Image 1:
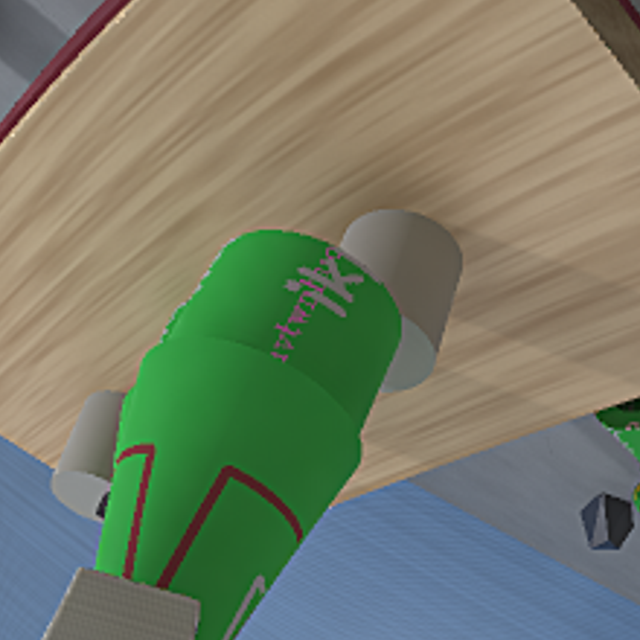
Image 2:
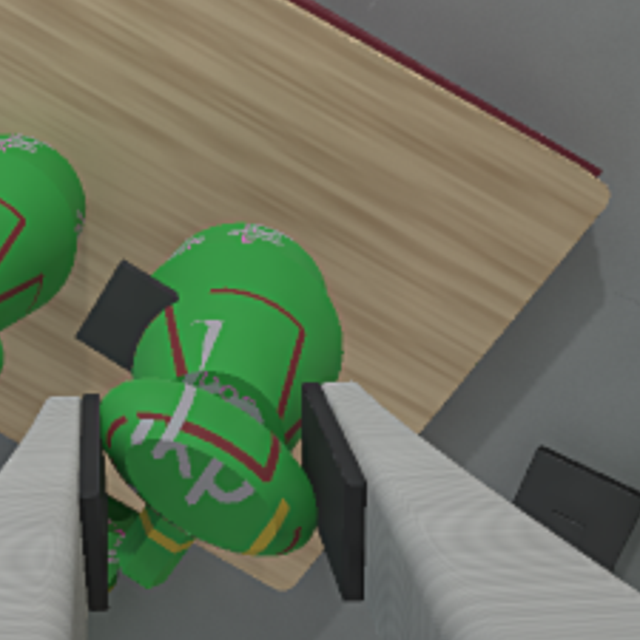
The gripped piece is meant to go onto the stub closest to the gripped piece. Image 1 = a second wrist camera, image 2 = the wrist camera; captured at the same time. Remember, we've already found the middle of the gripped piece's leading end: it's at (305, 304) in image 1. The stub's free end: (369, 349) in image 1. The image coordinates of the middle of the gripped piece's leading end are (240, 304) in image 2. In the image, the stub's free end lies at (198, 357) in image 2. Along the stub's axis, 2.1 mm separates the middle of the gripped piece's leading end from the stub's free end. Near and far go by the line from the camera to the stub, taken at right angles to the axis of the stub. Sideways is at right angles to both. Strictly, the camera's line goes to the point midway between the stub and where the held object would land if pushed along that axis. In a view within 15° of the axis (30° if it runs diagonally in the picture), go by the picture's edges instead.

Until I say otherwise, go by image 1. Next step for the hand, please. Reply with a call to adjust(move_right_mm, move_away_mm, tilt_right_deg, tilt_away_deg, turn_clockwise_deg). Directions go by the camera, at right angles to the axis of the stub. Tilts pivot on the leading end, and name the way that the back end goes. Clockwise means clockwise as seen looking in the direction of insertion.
adjust(13.3, 8.7, 5, -4, 0)
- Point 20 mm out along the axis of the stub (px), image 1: (341, 440)
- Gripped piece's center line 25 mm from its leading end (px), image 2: (231, 346)
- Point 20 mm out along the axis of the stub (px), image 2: (194, 403)
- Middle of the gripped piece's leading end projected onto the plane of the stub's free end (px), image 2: (240, 300)
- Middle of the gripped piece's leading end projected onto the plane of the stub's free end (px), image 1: (309, 295)
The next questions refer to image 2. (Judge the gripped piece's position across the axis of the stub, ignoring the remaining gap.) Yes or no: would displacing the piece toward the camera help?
No
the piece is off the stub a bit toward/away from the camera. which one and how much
toward, 13.7 mm
